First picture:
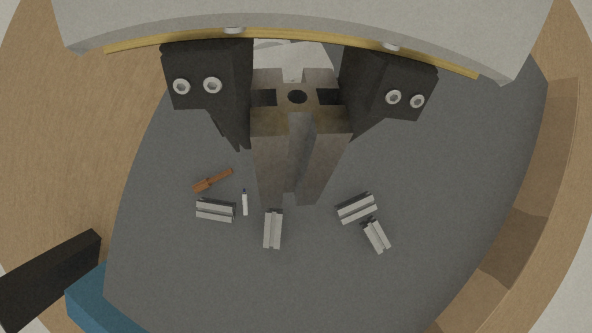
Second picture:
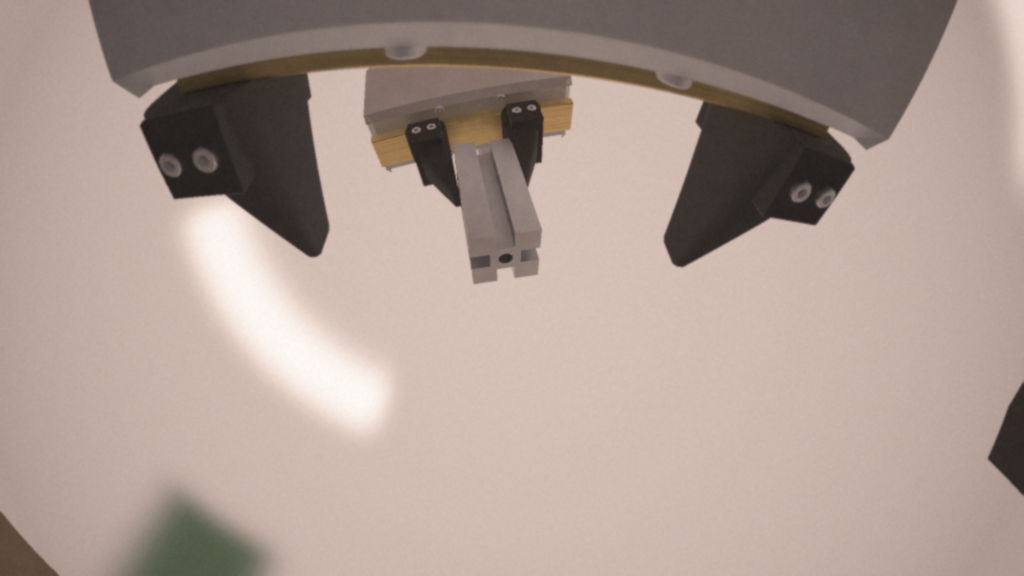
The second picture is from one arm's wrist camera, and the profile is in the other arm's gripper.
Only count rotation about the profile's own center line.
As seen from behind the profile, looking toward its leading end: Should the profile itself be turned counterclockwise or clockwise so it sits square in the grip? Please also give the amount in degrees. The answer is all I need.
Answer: 5° clockwise

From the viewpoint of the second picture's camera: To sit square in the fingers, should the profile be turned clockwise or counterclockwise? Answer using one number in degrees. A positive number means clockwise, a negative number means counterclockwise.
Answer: -5

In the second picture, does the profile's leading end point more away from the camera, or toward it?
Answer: toward

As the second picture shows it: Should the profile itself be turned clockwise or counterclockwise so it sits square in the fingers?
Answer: counterclockwise

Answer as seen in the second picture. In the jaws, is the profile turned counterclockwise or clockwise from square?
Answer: clockwise
